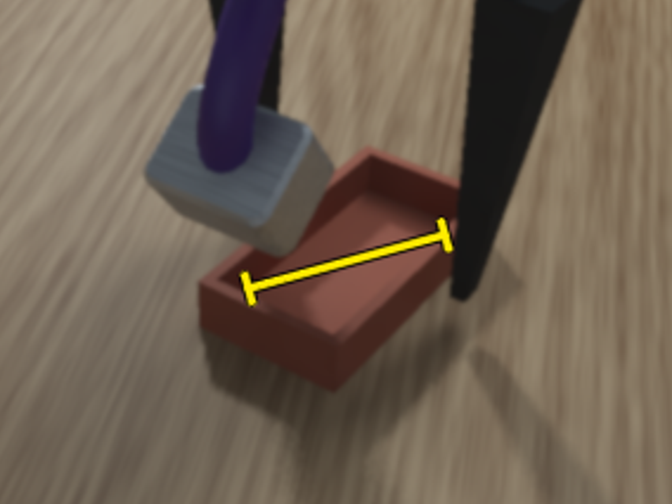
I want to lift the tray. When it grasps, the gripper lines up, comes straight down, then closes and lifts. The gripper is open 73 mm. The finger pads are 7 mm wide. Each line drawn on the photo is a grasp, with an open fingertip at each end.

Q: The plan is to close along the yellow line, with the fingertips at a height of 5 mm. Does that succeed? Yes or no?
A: No
